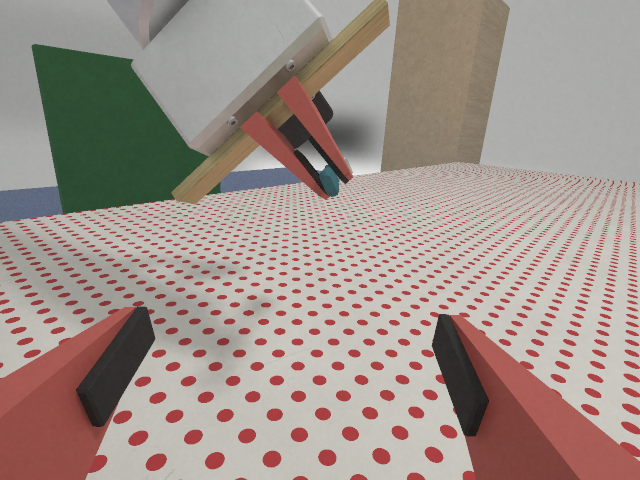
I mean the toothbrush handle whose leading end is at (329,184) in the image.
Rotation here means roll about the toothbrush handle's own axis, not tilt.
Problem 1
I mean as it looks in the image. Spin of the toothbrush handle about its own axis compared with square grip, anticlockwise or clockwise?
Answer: clockwise
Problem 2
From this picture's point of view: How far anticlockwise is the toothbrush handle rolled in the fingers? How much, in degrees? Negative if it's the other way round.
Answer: -15
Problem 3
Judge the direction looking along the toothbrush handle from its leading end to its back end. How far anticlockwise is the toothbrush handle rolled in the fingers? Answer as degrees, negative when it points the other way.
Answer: -15
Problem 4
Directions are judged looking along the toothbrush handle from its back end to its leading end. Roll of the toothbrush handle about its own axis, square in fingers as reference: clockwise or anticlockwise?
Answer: anticlockwise
